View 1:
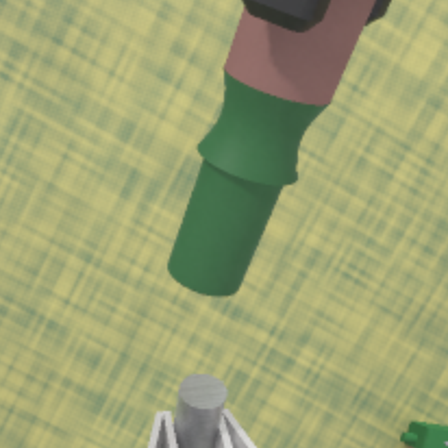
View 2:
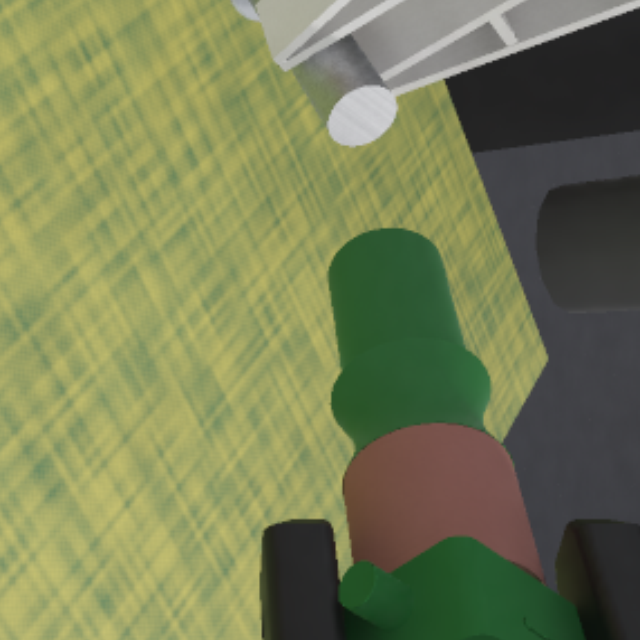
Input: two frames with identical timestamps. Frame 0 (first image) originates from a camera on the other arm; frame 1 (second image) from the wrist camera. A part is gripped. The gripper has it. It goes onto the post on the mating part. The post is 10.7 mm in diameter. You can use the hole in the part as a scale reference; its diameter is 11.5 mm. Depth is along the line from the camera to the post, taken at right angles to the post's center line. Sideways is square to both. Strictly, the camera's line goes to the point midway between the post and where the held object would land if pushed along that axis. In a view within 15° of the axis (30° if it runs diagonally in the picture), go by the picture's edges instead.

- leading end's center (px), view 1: (202, 276)
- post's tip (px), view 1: (203, 391)
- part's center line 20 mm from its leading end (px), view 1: (239, 181)
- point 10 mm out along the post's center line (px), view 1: (209, 359)
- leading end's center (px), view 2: (385, 272)
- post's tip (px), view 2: (362, 116)
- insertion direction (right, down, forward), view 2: [-0.27, -0.66, 0.70]
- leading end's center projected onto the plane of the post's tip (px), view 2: (321, 162)
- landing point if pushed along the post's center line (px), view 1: (188, 362)
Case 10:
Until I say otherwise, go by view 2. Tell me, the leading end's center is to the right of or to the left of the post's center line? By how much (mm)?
9 mm left
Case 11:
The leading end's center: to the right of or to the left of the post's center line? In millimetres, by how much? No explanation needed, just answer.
9 mm left
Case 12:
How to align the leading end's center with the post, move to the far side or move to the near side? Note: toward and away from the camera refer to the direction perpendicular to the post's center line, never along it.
near side
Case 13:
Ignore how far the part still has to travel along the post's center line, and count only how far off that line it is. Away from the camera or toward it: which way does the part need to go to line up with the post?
toward
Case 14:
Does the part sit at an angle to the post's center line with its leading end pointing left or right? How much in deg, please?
11 deg right
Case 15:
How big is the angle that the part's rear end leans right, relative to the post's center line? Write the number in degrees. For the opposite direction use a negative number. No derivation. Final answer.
-11
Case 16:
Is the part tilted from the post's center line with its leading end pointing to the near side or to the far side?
far side
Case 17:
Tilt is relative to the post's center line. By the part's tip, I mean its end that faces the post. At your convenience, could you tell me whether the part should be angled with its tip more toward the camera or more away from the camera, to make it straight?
Toward
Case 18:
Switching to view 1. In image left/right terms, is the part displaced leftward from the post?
Yes
